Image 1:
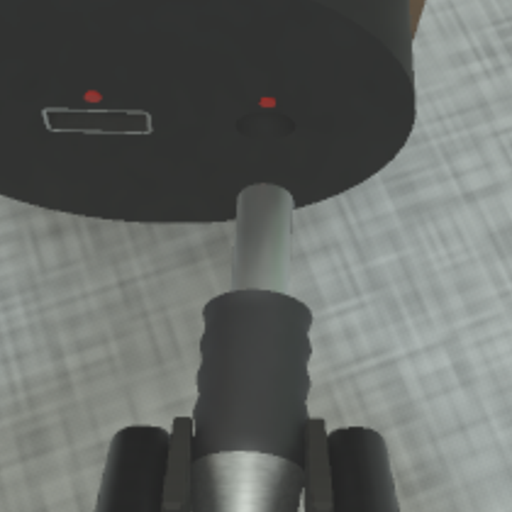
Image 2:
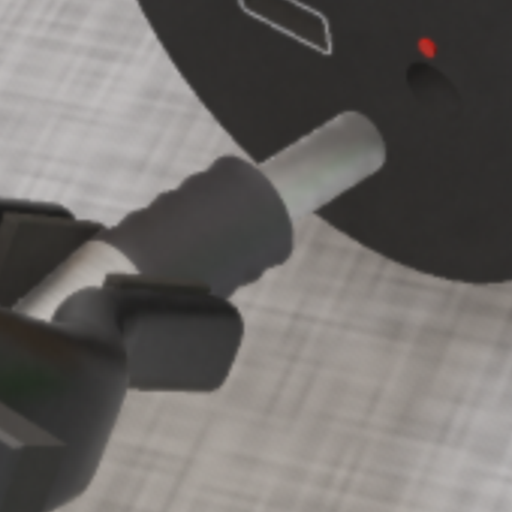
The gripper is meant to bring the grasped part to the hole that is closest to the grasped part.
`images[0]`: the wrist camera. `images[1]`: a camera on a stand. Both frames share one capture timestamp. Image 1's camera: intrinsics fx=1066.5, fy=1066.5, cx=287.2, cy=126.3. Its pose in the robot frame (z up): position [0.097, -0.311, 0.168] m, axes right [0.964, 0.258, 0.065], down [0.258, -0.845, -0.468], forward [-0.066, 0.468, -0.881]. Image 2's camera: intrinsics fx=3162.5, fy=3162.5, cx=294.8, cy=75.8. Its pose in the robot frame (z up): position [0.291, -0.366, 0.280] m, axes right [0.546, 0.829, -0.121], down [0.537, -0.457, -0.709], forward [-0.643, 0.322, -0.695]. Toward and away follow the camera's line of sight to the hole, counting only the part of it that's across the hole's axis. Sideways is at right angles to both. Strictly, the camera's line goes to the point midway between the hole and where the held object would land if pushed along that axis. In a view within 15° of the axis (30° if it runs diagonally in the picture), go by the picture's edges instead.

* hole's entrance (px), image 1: x=265, y=126
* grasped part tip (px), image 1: x=265, y=198
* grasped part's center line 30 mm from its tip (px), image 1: x=250, y=432
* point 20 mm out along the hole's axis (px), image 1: x=264, y=271
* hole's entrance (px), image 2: x=434, y=92
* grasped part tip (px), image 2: x=362, y=139
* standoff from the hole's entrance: 11.4 mm
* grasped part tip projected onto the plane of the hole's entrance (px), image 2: x=432, y=76
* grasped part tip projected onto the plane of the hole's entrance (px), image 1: x=266, y=117
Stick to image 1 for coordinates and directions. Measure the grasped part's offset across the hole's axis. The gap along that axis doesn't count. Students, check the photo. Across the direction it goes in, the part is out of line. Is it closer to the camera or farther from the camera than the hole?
Closer
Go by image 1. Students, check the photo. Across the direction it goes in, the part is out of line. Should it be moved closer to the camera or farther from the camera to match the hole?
Farther
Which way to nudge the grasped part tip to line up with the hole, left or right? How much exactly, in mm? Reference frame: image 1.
left, 0.1 mm
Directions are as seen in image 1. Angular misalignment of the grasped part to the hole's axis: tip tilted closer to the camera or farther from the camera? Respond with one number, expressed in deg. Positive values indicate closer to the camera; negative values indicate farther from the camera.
-10
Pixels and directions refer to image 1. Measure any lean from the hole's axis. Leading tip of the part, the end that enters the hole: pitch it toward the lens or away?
Toward the lens
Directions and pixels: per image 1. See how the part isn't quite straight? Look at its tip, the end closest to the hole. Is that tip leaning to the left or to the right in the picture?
Right
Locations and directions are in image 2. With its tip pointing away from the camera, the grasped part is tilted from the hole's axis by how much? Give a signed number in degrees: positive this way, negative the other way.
6
